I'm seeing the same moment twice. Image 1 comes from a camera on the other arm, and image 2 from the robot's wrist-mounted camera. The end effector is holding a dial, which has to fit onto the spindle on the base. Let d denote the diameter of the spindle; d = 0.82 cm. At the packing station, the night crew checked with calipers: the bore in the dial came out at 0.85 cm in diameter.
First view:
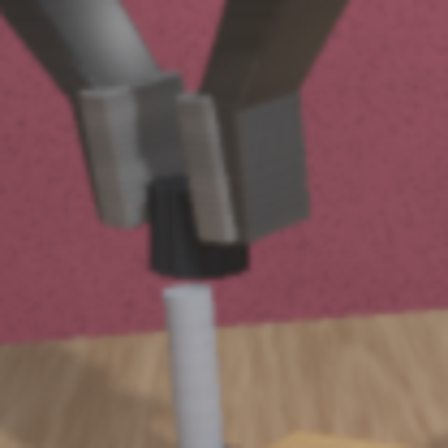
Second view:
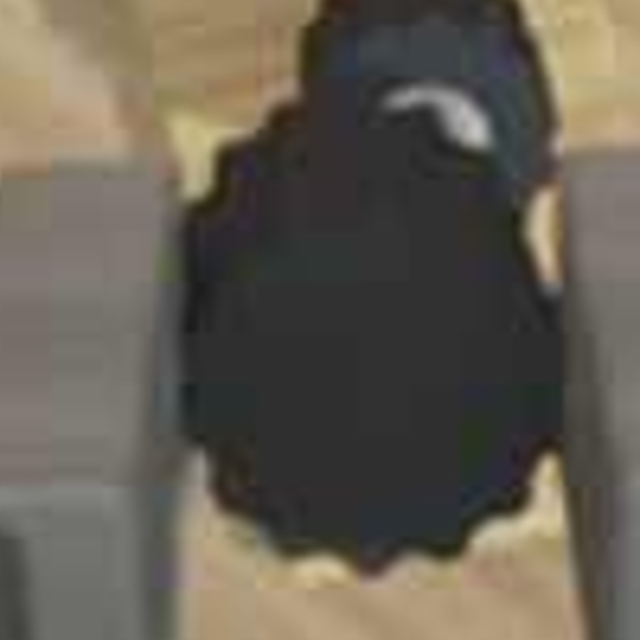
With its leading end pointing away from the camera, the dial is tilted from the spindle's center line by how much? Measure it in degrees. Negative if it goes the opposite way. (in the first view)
+2
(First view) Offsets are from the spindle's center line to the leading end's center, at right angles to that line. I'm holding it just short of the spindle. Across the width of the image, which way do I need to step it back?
To the left.
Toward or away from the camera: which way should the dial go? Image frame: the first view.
Toward the camera
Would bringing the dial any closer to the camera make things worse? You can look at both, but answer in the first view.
No
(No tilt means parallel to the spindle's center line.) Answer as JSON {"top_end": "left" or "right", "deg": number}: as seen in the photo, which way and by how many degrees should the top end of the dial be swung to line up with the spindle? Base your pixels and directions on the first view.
{"top_end": "left", "deg": 4}
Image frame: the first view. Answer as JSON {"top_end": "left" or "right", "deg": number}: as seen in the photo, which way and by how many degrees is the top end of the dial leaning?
{"top_end": "right", "deg": 4}
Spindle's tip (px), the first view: [187, 290]
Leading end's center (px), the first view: [199, 267]
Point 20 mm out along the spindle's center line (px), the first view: [178, 177]
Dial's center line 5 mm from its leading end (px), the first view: [199, 240]
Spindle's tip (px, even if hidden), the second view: [453, 369]
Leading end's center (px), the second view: [349, 253]
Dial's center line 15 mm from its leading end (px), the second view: [376, 386]
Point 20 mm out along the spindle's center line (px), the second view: [478, 584]
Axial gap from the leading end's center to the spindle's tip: 1.8 mm
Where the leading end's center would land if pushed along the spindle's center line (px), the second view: [349, 238]
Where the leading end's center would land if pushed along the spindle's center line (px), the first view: [200, 277]
